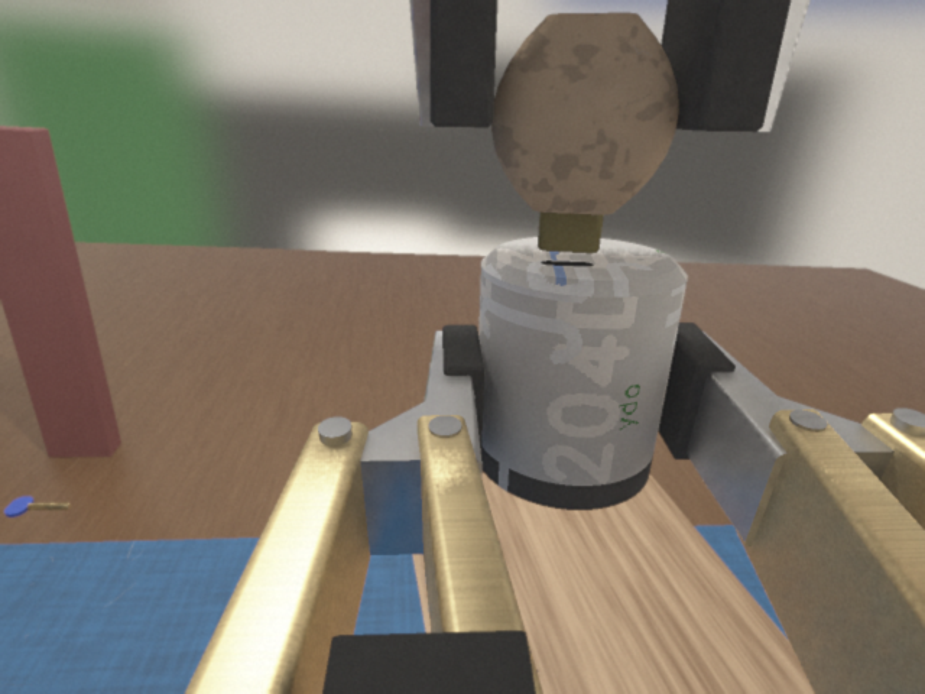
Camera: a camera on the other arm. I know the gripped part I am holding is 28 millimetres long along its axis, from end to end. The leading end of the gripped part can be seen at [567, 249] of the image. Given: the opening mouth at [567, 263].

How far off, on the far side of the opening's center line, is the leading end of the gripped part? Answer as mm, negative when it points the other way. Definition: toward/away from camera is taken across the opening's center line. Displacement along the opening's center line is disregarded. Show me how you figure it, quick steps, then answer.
Tip at [567, 249], opening at [567, 263]
Gap along the axis ≈ 6.2 mm
Pushed straight in, it lands at [563, 292]
Its miss has a component of 29.1 px closer to the camera
Scale that way ≈ 1.73 px/mm
Offset = 29.1 / 1.73 = 16.8 mm
=> -16.8

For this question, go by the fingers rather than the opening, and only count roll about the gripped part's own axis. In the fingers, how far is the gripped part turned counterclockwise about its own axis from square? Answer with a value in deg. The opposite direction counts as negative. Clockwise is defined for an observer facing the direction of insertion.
-6
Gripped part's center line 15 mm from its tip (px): [579, 134]
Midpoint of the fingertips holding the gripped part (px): [580, 127]
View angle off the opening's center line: 76°
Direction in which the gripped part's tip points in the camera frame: [-0.01, 0.91, 0.42]
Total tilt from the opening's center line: 1°
